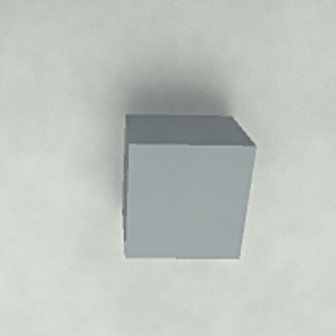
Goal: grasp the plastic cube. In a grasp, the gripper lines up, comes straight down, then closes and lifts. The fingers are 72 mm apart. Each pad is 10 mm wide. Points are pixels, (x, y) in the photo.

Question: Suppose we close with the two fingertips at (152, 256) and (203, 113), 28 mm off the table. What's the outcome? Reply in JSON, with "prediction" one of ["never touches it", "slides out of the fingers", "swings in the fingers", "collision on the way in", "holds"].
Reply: {"prediction": "holds"}
